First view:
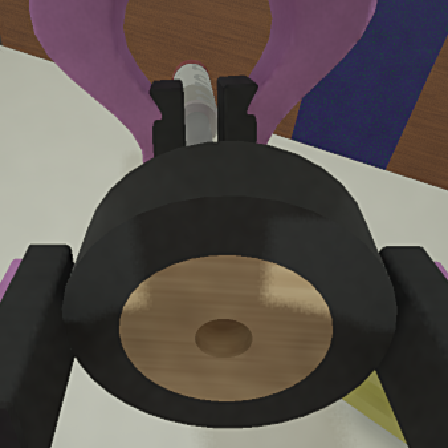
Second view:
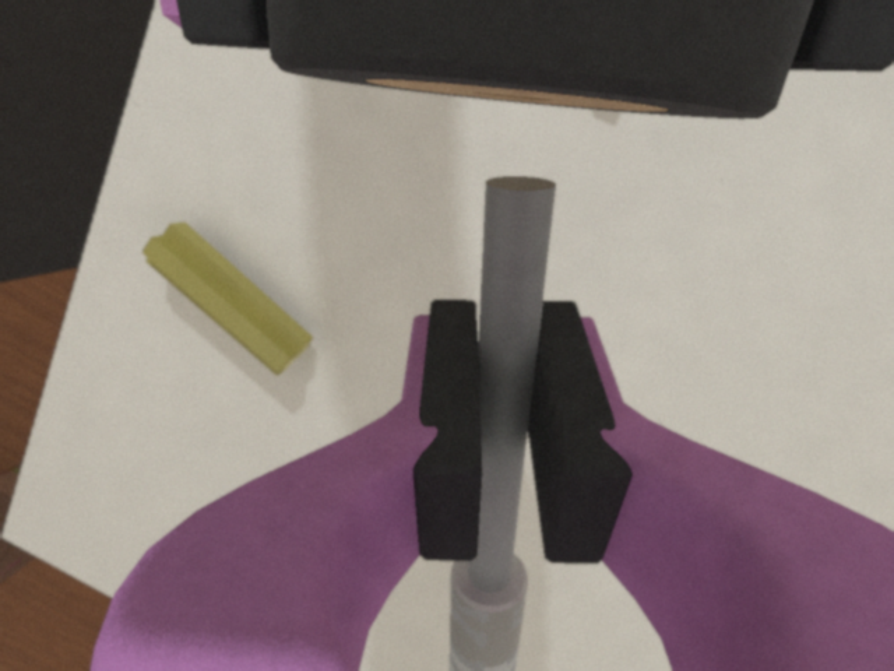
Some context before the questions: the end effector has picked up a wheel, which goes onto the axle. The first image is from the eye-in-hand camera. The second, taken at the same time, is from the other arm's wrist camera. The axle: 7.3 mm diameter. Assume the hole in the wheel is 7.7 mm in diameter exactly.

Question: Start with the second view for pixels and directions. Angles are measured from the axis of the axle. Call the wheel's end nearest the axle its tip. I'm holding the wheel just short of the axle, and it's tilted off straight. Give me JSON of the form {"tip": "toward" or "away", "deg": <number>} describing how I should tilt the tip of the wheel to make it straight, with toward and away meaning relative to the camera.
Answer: {"tip": "away", "deg": 5}
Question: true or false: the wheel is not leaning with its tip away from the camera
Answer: true
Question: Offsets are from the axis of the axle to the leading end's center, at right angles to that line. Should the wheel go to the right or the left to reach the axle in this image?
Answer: The right
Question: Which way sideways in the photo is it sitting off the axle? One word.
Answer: left
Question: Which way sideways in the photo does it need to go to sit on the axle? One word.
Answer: right
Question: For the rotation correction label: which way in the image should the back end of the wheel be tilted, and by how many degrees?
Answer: Left, 4°
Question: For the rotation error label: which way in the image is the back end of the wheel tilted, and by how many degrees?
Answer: Right, 4°
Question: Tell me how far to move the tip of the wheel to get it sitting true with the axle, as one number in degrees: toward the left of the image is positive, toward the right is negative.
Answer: -4°
